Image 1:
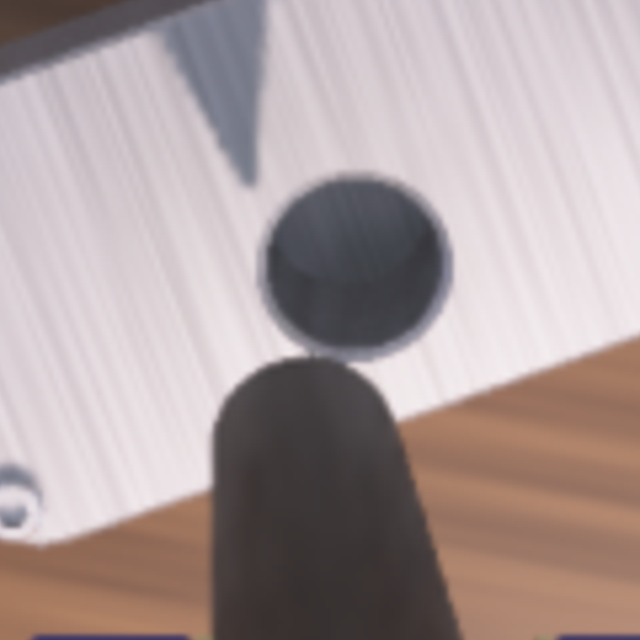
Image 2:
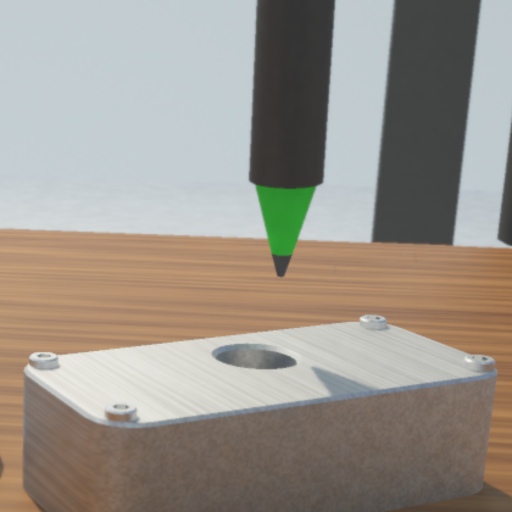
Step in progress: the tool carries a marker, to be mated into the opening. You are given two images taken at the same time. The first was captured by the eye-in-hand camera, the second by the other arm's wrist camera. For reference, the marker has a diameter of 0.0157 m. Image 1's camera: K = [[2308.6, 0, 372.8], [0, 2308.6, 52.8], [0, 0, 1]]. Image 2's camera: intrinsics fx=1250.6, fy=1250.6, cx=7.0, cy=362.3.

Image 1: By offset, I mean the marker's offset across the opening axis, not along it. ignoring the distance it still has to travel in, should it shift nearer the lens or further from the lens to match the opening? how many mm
nearer the lens, 6 mm
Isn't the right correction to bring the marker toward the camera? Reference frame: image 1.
Yes
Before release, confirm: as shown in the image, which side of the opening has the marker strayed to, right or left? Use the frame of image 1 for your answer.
Left
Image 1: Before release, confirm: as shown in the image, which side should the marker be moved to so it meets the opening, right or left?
Right
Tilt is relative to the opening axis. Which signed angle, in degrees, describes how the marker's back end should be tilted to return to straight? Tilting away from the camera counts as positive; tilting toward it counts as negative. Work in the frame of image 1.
+3°
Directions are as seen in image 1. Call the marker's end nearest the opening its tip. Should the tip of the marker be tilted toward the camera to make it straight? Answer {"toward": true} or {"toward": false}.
{"toward": true}
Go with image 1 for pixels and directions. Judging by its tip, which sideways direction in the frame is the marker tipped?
Left
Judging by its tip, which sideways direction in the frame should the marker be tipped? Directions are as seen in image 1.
Right
